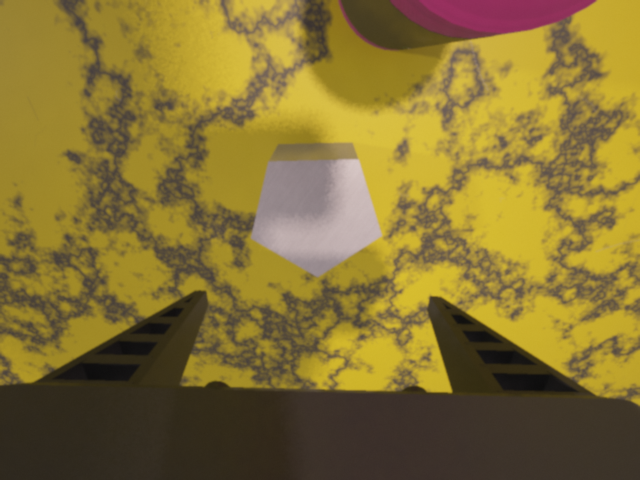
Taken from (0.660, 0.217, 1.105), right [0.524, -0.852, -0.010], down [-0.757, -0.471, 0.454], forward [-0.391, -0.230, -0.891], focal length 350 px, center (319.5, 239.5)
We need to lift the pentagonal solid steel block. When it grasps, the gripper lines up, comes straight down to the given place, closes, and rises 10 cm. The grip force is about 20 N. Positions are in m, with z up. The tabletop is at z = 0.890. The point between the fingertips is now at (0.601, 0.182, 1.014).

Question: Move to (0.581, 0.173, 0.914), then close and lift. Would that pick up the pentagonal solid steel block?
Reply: No.

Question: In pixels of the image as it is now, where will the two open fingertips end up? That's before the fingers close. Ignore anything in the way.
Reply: (257, 227) and (375, 230)

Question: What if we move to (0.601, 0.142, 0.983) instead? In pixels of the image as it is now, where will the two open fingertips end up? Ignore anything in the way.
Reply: (316, 295) and (482, 299)

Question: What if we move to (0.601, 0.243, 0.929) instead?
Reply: (144, 141) and (286, 145)
